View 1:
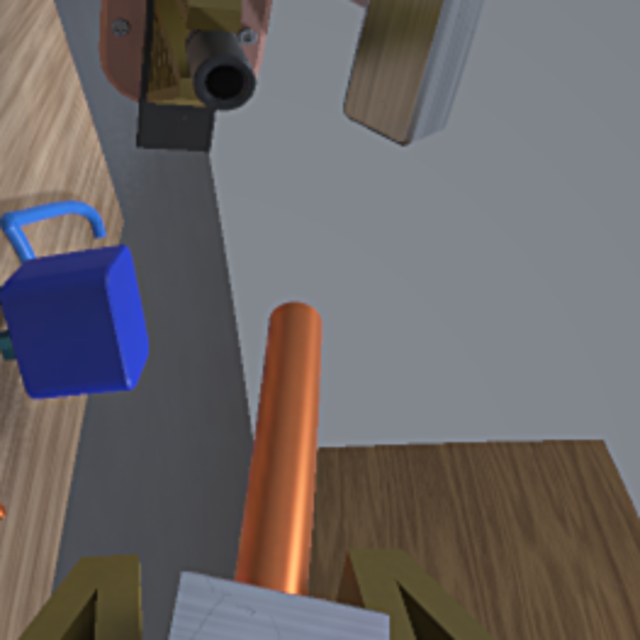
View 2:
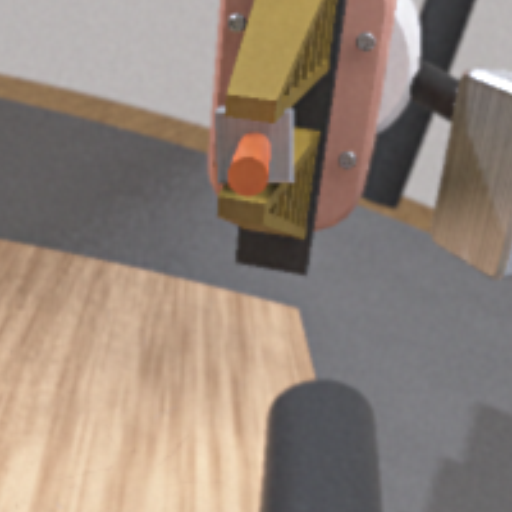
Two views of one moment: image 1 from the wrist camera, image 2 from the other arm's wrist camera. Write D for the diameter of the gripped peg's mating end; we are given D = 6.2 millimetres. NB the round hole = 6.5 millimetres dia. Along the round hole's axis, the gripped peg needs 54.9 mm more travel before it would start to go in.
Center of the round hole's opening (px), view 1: [224, 83]
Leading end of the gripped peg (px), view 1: [295, 323]
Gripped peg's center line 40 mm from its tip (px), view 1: [266, 621]
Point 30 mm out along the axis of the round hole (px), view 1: [247, 151]
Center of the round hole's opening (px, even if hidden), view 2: [320, 421]
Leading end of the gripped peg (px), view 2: [247, 176]
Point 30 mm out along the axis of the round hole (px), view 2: [319, 277]
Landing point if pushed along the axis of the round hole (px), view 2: [210, 380]
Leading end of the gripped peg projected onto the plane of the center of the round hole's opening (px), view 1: [241, 141]

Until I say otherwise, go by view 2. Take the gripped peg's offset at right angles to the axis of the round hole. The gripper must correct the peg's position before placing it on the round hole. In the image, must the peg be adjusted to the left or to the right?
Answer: To the right

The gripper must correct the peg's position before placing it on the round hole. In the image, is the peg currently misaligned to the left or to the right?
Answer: To the left

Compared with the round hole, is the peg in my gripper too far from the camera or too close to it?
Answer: It's too close to the camera.

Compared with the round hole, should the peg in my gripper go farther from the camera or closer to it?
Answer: It should go farther from the camera.

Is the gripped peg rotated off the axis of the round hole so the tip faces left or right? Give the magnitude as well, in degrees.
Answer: Right, 1°

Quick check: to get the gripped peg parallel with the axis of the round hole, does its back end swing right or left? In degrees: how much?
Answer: Right, 1°

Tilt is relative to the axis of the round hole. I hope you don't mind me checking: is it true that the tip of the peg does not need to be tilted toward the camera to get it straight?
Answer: Yes
